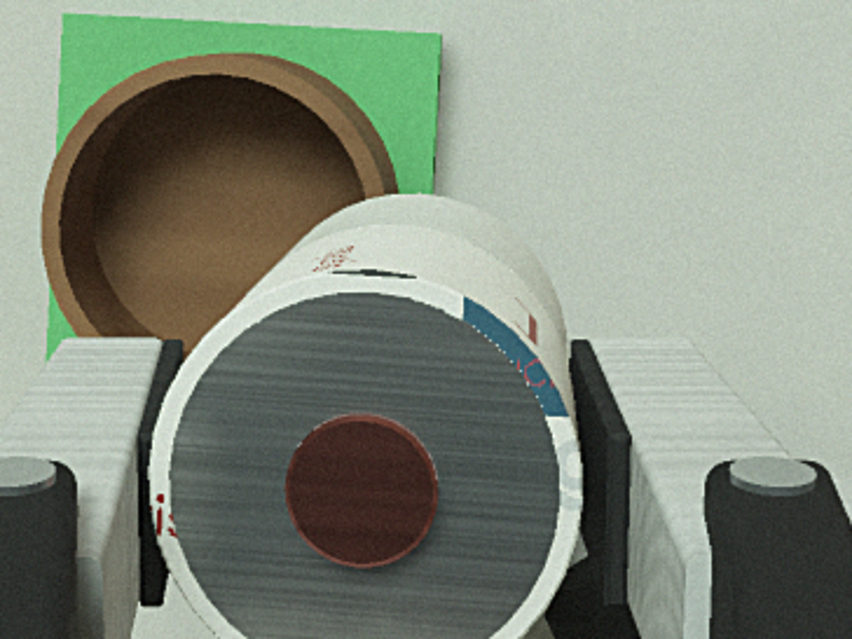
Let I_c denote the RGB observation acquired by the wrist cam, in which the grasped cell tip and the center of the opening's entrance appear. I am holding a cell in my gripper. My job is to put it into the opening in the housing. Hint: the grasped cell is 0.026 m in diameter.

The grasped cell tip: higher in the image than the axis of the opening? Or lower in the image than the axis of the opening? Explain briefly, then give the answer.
Tip at [412, 345], opening at [213, 231]
Gap along the axis ≈ 11.3 mm
Pushed straight in, it lands at [419, 325]
Its miss has a component of 92.0 px down in the image
Scale that way ≈ 10.97 px/mm
Offset = 92.0 / 10.97 = 8.4 mm
Answer: lower
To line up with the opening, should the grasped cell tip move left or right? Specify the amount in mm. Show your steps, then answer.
Tip at [412, 345], opening at [213, 231]
Gap along the axis ≈ 11.3 mm
Pushed straight in, it lands at [419, 325]
Its miss has a component of 206.1 px right
Scale that way ≈ 10.97 px/mm
Offset = 206.1 / 10.97 = 18.8 mm
Answer: left, 18.8 mm
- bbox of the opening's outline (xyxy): [59, 74, 369, 386]
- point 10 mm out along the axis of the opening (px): [195, 243]
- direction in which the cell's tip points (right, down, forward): [0.10, -0.05, 0.99]
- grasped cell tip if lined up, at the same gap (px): [192, 244]
